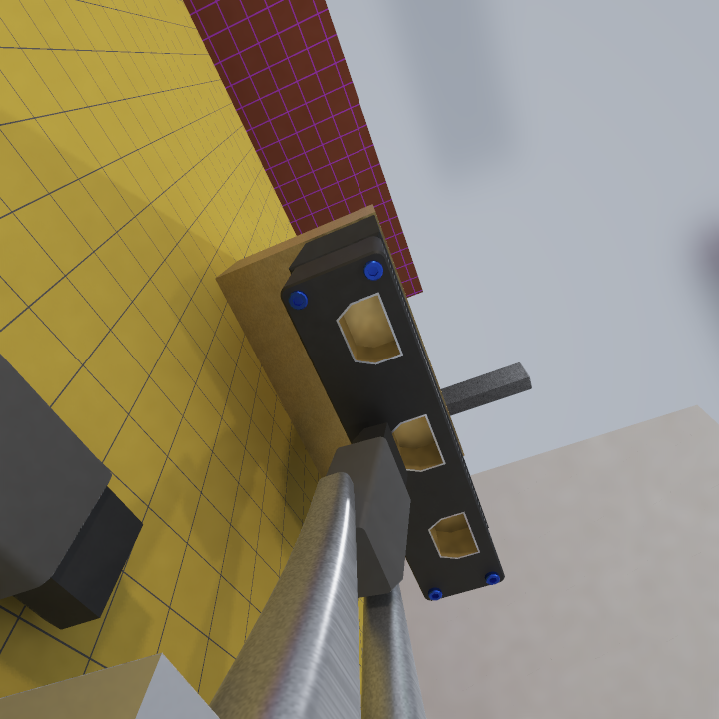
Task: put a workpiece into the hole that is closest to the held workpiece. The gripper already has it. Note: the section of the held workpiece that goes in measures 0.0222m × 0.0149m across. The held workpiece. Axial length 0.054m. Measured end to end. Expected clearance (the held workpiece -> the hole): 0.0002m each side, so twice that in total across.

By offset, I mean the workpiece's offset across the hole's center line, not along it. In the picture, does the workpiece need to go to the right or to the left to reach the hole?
It needs to go to the right.
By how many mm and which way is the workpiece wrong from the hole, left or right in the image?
14 mm left
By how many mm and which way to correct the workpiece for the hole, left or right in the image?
14 mm right
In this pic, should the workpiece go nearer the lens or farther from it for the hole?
Farther
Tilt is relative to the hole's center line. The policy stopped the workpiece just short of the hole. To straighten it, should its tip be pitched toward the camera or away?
Its tip should be pitched toward the camera.
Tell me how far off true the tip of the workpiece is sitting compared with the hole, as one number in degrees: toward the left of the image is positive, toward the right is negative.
-9°
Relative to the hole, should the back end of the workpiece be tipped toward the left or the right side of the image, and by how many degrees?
Toward the right side, 9 degrees
